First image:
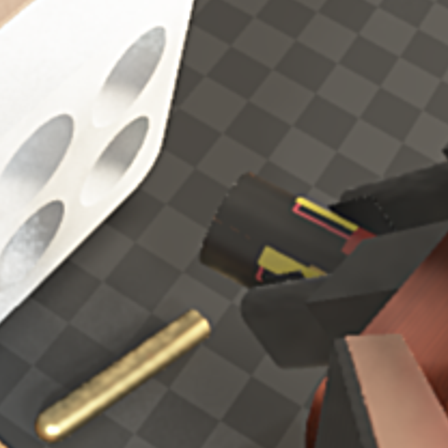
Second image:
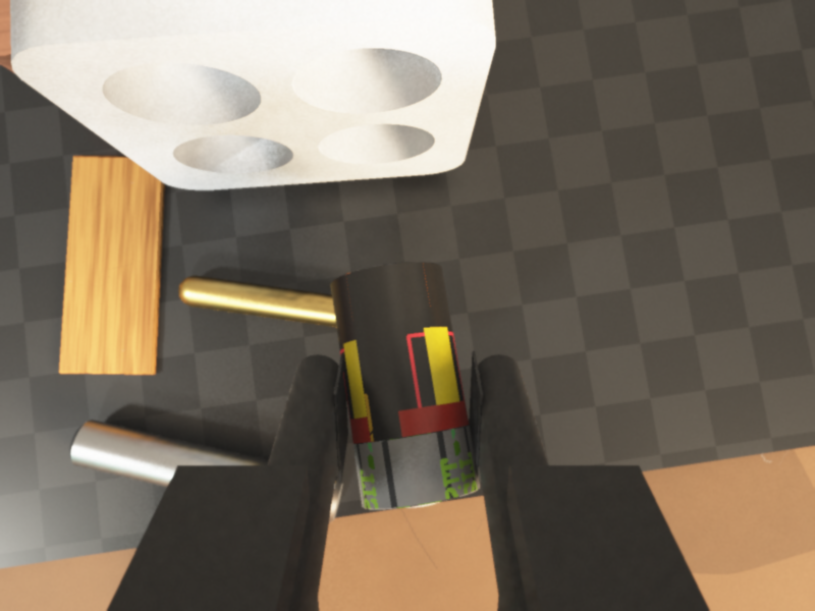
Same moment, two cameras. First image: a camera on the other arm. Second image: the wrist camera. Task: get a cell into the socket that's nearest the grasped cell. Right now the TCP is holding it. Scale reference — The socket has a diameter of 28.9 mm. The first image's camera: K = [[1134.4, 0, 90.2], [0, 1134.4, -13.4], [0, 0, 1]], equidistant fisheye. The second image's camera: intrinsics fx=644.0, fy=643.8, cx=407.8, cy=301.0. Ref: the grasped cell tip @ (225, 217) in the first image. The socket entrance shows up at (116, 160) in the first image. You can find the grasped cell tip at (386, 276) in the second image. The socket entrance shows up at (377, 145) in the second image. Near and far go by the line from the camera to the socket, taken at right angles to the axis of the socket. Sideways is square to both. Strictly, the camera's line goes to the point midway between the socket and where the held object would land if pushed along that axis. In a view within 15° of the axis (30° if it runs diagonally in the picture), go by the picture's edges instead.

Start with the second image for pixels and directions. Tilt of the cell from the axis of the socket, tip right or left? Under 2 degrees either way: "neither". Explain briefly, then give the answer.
Tip at (386, 276)
50 mm back along its center line: (421, 497)
If it were straight, that would be at (401, 497)
The difference has a component of 19.2 px right
At about 4.53 px/mm, that's 19.2 / 4.53 = 4.2 mm
Its back end leans asin(4.2 / 50) = 5° that way, so its tip points left
So: left

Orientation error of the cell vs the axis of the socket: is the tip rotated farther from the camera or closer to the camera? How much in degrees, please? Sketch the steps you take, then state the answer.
If it were straight, the cell would be seen about 82° from end-on
It's seen about 78° from end-on
Its back end leans 82 - 78 = 4° closer to the camera, so its tip points farther from the camera
So: farther, 4 degrees

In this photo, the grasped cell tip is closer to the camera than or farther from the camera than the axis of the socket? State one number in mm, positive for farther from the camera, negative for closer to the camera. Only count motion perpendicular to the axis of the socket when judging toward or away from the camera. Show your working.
The second image: tip at (386, 276), socket at (377, 145)
The first image: tip at (225, 217), socket at (116, 160)
Let g be the gap along the axis, d the offset away from the second image's camera, and s the offset to the right in the second image
s ≈ 0.0 mm
In the second image it looks 29.3 mm out along the axis: 0.94 g + 0.33 d = 29.3
In the first image it looks -4.2 mm across the axis (down is positive): 0.54 d - 0.84 s = -4.2
Solving: g = 33.9 mm, d = -7.8 mm
So: -7.8
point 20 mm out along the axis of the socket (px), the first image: (176, 203)
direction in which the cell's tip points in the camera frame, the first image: [-0.83, -0.40, 0.39]
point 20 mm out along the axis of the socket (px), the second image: (382, 224)
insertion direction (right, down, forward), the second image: [-0.07, -0.99, 0.09]
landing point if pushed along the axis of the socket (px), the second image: (376, 134)
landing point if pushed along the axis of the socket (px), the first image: (119, 143)

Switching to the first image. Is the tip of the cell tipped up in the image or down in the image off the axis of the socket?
down

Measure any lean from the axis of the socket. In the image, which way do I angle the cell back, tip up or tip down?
Tip up
